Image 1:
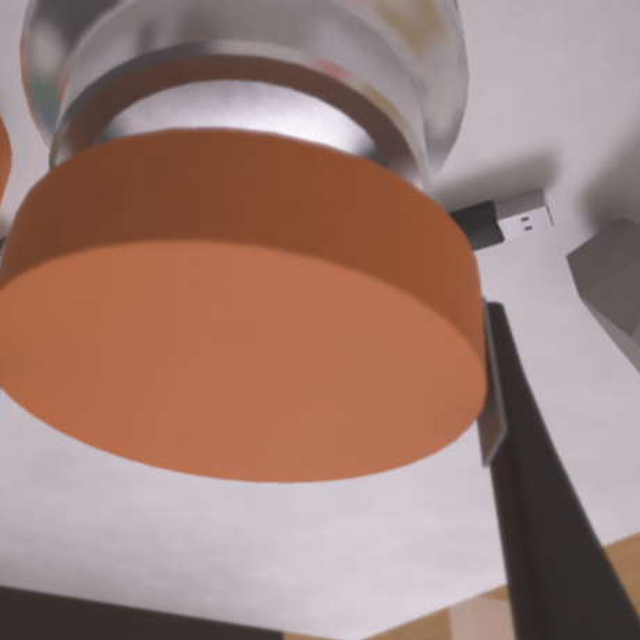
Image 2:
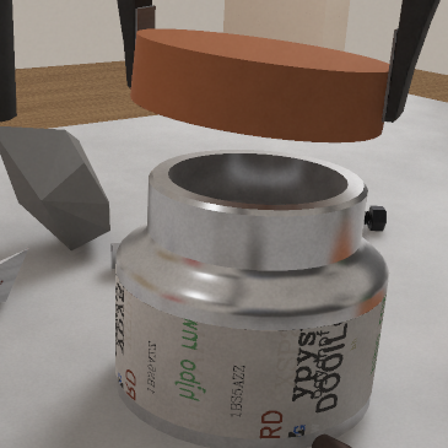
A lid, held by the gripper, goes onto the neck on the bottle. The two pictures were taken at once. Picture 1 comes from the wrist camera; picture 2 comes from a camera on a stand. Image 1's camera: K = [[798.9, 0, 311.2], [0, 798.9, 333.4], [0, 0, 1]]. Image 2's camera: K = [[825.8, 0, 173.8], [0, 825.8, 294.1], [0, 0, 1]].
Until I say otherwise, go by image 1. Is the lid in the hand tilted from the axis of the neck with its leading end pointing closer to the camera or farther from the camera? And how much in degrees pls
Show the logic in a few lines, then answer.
If it were straight, the lid would be seen about 52° from end-on
It's seen about 57° from end-on
Its back end leans 57 - 52 = 5° farther from the camera, so its leading end points closer to the camera
Final answer: 5° closer
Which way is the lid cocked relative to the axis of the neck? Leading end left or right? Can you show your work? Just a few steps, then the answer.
Leading end at (247, 294)
10 mm back along its center line: (239, 358)
If it were straight, that would be at (244, 356)
The difference has a component of 5.0 px left
At about 7.86 px/mm, that's 5.0 / 7.86 = 0.6 mm
Its back end leans asin(0.6 / 10) = 3° that way, so its leading end points right
Final answer: Right
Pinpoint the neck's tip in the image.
(241, 208)
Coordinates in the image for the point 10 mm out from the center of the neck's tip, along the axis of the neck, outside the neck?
(237, 260)
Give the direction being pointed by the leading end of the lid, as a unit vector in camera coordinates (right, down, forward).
[0.07, -0.85, 0.52]
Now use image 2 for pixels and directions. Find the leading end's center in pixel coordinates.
(255, 112)
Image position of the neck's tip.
(257, 176)
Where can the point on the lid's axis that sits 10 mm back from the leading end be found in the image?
(262, 70)
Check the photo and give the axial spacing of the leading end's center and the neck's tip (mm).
16.0
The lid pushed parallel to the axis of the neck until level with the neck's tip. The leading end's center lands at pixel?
(250, 175)
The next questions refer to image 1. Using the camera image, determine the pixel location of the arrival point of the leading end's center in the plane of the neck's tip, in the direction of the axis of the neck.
(252, 207)
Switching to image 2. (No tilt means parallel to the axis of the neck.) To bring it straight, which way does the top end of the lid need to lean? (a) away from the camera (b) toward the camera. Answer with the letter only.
b
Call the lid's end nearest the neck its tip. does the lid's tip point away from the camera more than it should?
no
